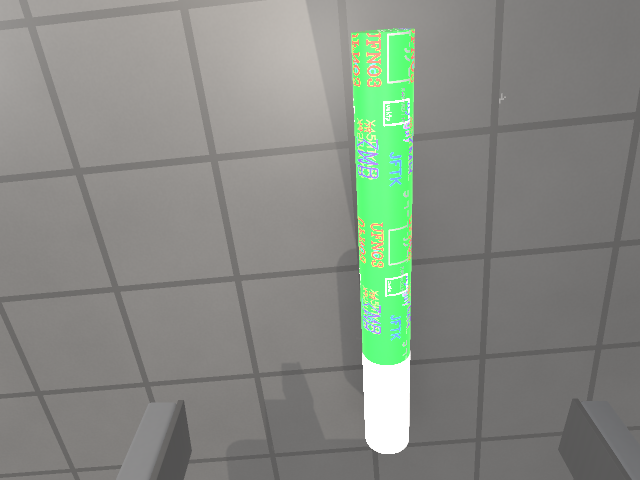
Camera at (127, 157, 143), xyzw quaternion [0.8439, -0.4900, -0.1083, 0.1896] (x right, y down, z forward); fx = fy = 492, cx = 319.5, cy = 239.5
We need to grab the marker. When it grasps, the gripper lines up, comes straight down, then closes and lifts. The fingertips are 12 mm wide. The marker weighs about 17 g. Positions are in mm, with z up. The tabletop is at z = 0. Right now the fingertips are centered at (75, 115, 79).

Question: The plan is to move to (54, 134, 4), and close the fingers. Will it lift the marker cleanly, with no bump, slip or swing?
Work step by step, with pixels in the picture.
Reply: Open fingertips: (164, 266) and (369, 266)
Their height above the table: 4 mm
Way in: a finger hits the marker at (388, 300).
Answer: No
